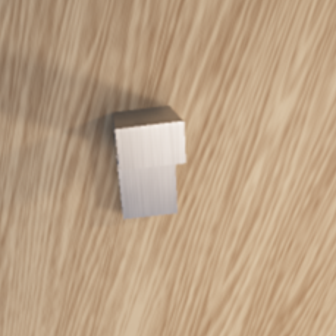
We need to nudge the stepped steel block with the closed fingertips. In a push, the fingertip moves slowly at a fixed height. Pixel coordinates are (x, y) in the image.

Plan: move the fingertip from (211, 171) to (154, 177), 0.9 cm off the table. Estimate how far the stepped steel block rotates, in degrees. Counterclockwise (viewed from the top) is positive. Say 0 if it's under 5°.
-25
